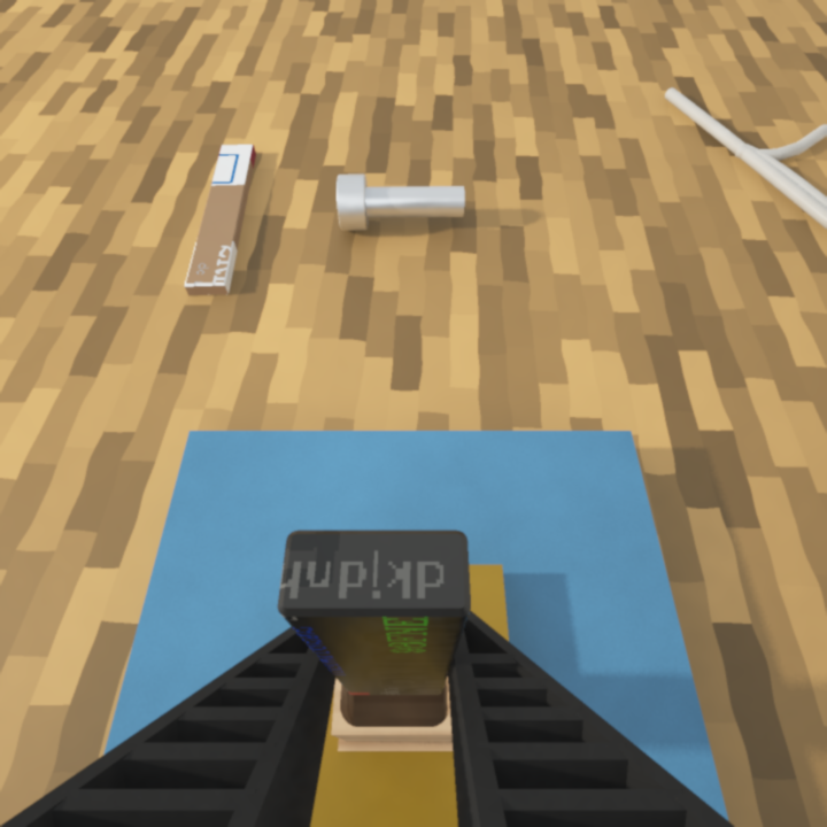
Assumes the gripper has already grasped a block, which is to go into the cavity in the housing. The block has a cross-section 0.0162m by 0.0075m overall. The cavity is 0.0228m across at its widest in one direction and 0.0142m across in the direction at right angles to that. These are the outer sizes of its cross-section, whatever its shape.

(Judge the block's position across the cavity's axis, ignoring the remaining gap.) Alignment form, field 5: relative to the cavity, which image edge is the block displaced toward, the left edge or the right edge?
Right edge
